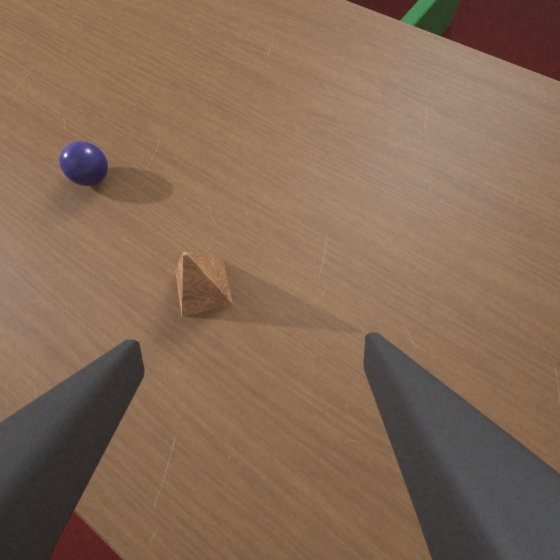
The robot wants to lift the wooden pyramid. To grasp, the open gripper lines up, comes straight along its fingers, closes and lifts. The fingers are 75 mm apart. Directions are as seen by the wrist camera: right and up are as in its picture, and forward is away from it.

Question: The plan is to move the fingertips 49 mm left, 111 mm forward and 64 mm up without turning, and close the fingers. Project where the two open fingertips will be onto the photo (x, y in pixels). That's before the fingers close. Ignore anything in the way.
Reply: [133, 221] and [248, 218]

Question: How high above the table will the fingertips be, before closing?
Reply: 50 mm

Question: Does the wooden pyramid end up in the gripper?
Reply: No.
